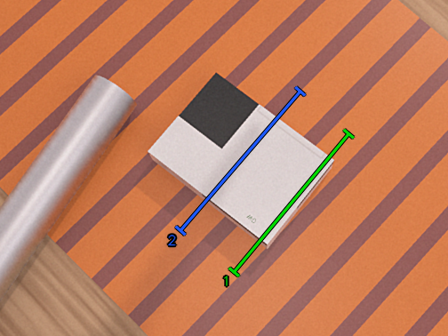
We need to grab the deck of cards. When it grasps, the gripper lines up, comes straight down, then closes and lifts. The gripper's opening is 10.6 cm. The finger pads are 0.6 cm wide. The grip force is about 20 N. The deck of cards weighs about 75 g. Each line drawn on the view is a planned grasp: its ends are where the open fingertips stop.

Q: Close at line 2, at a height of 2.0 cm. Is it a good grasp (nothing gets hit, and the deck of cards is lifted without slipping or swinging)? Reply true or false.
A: false
